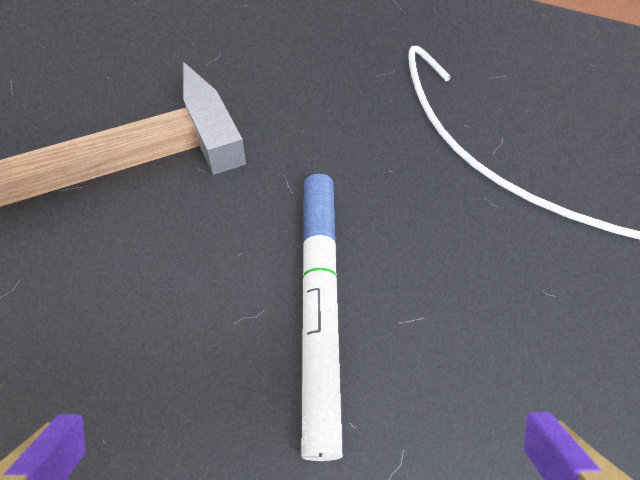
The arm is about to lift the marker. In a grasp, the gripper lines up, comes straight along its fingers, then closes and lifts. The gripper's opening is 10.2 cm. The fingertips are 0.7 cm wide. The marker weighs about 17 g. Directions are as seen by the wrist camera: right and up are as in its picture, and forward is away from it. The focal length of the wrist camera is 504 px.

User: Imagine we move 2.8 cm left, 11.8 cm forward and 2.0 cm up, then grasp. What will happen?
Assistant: It's held firmly, and lifts cleanly.

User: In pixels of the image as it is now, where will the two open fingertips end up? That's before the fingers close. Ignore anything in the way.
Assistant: (143, 293) and (362, 294)

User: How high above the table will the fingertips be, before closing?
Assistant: 1.0 cm
